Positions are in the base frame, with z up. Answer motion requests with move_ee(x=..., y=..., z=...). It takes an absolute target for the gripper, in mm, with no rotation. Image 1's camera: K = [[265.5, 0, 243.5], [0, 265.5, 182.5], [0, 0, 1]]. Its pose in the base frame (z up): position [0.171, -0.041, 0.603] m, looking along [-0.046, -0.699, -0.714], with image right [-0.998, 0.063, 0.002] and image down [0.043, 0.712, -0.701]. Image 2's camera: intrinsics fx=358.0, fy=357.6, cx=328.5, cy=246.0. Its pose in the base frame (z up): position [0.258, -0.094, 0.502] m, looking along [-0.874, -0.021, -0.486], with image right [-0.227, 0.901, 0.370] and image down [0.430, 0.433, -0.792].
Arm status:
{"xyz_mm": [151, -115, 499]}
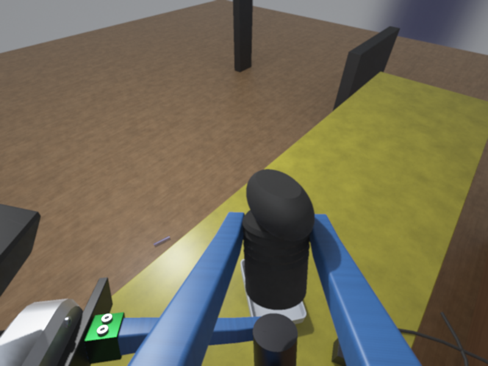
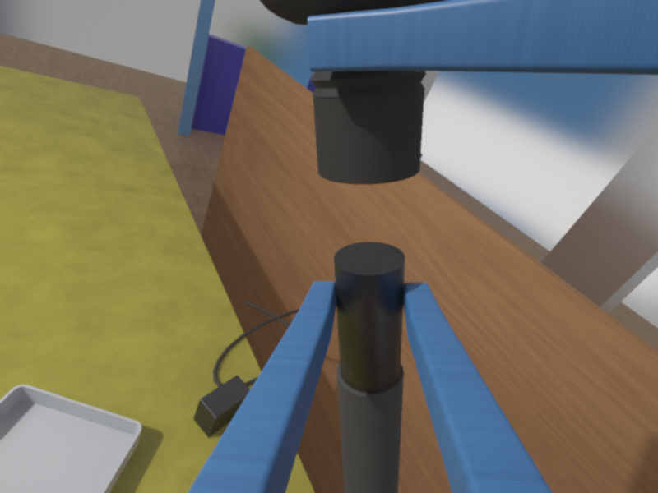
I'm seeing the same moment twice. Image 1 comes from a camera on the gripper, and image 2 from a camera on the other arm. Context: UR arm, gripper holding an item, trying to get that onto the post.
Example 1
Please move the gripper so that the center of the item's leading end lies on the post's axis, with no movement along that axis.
move_ee(x=151, y=-115, z=499)
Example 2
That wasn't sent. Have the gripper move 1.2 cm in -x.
move_ee(x=139, y=-115, z=499)
